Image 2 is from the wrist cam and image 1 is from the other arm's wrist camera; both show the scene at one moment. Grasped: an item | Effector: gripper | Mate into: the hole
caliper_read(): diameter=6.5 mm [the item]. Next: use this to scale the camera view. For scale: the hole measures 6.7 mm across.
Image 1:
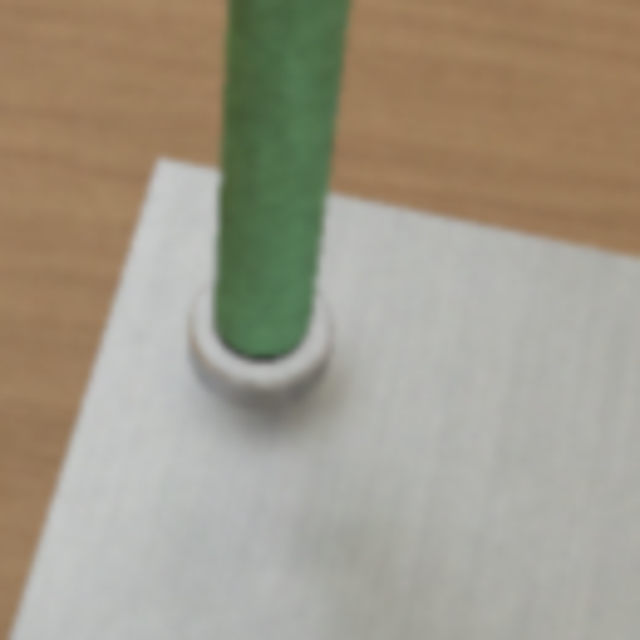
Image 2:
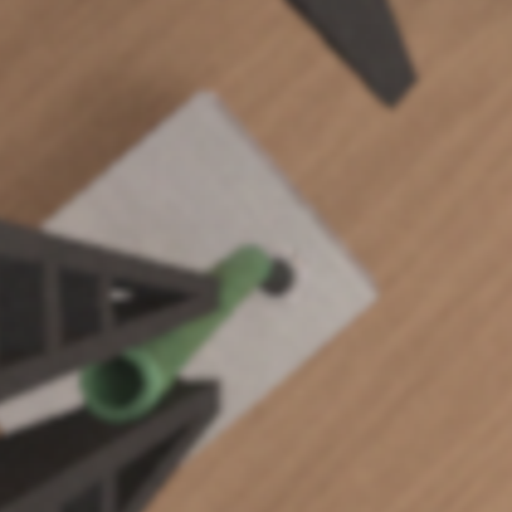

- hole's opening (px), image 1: (260, 322)
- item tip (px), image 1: (262, 311)
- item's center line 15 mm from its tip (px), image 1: (274, 172)
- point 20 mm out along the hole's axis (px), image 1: (276, 146)
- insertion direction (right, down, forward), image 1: [0.05, 0.55, 0.83]
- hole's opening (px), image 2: (275, 277)
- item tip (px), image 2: (249, 264)
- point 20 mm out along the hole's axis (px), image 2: (264, 290)
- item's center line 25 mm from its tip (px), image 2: (232, 279)
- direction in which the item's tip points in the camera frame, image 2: [-0.01, 0.00, 1.00]
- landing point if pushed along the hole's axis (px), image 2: (254, 259)
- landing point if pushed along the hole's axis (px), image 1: (256, 378)
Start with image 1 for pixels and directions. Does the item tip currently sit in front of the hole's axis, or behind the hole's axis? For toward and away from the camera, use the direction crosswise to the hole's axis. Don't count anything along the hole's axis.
in front
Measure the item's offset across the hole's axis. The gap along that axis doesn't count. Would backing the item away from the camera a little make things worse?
No
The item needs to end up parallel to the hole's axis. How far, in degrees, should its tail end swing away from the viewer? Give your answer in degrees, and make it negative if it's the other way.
0.0
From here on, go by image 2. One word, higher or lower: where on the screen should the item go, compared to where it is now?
lower
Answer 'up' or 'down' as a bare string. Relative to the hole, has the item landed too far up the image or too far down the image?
up
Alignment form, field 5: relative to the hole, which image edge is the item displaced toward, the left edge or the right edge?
Left edge
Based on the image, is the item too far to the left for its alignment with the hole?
Yes
